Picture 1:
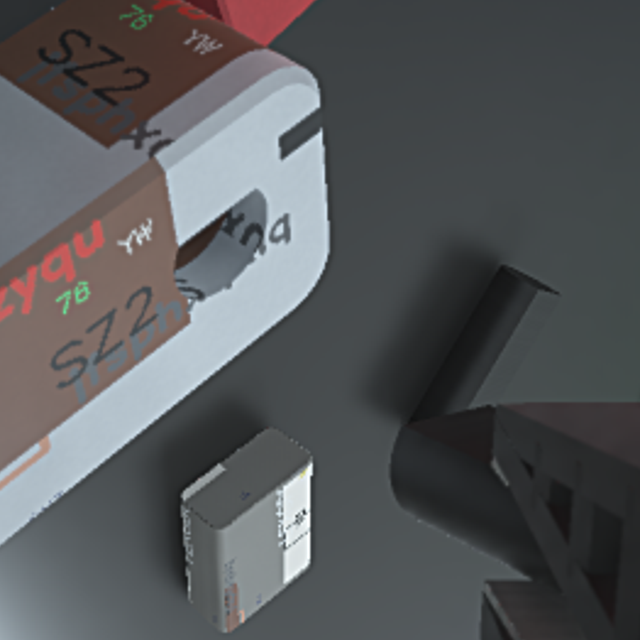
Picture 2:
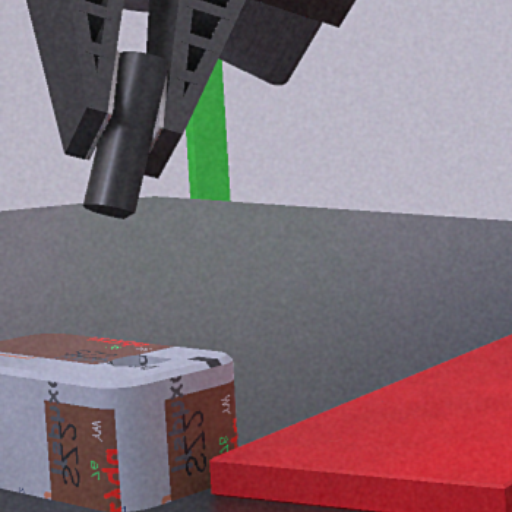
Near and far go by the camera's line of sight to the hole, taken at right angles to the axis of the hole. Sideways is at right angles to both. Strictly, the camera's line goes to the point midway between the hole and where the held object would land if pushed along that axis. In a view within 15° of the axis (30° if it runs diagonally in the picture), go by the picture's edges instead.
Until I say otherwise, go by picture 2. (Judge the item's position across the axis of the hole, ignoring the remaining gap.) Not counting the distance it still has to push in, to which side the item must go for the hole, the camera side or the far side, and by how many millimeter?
To the camera side, 2 mm.
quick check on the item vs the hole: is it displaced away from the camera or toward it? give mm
away from the camera, 2 mm
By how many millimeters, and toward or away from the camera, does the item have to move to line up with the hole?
2 mm toward the camera.
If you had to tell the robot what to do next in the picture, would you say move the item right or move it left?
I'd say move it right.
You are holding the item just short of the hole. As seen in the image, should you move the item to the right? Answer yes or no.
Yes
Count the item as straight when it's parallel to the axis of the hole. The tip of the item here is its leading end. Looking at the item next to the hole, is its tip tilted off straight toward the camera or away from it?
Its tip is tilted off toward the camera.
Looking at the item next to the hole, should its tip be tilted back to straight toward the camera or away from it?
Its tip should be tilted back away from the camera.
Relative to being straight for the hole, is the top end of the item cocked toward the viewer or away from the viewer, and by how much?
Away from the viewer, 15°
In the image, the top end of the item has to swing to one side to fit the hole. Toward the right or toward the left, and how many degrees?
Toward the left, 16°
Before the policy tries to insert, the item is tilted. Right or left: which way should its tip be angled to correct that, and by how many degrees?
Right, 16 degrees
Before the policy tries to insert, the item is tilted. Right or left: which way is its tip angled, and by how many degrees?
Left, 16 degrees
